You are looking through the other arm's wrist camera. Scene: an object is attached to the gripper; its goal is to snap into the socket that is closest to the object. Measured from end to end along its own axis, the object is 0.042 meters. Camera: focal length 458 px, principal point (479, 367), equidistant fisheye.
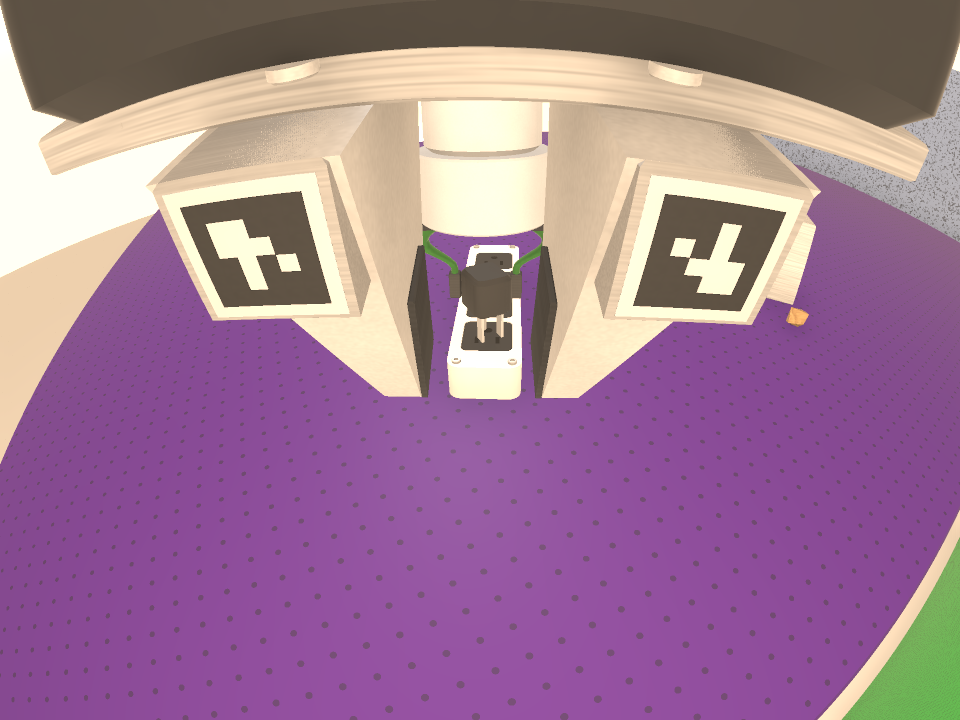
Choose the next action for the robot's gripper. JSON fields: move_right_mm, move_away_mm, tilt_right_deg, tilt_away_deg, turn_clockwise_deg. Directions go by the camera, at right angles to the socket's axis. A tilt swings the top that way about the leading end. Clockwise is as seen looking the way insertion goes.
{"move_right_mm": 0.4, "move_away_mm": 1.8, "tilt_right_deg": 0, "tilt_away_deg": 0, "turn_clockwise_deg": 29}
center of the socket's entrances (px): (487, 335)
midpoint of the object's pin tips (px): (486, 333)
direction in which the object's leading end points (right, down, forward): [0.02, 0.80, 0.60]
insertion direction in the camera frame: [0.02, 0.80, 0.61]
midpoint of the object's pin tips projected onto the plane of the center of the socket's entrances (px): (486, 336)
